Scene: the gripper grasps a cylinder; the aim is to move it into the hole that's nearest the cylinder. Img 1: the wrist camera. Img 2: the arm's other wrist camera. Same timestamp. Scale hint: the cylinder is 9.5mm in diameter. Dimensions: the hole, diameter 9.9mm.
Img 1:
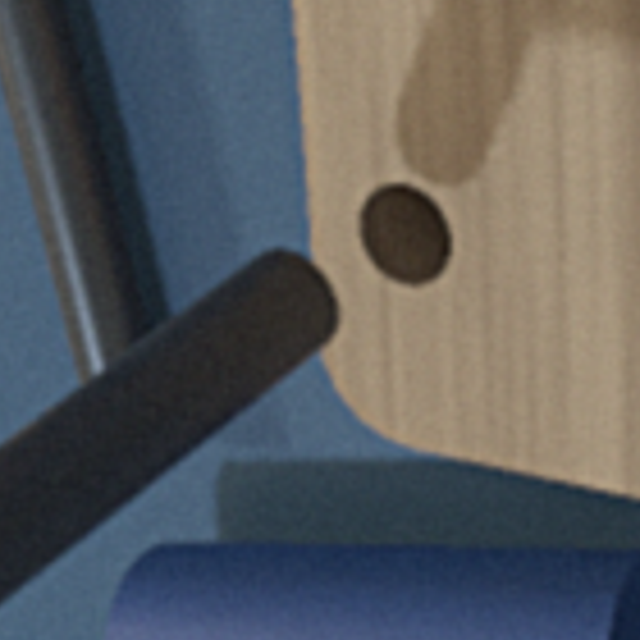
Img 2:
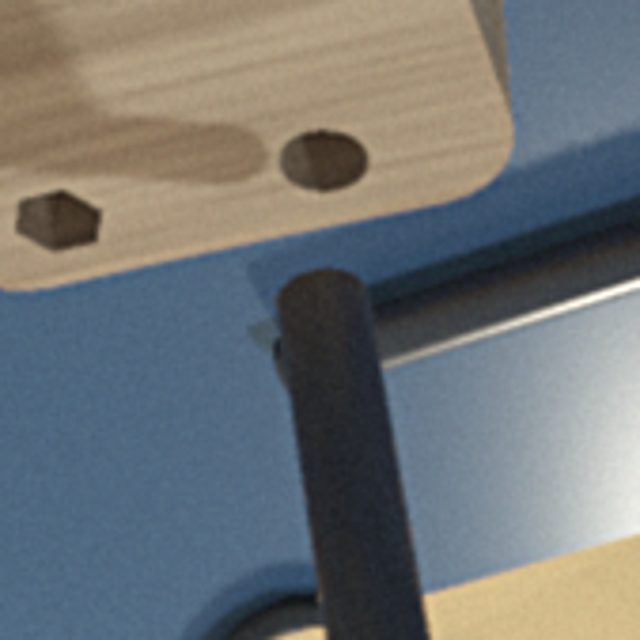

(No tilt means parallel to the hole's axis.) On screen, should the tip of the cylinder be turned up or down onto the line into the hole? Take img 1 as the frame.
down

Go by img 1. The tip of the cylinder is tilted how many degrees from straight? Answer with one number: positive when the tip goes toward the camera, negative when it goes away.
+6°

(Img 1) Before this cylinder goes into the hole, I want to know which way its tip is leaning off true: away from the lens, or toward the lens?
Toward the lens

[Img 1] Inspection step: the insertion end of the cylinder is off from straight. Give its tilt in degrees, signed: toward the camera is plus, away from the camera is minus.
6°
